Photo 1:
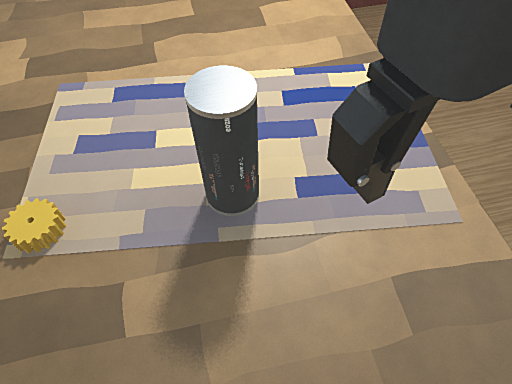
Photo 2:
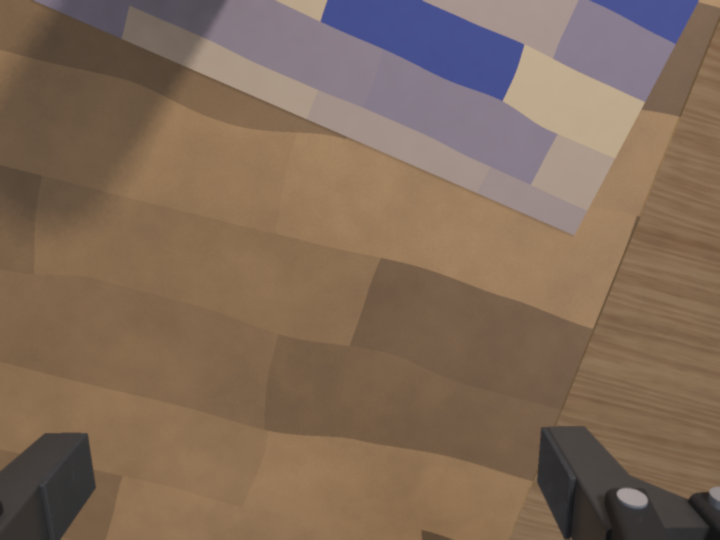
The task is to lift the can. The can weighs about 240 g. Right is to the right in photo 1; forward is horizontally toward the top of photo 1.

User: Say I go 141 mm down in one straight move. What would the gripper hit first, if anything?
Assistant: Nothing
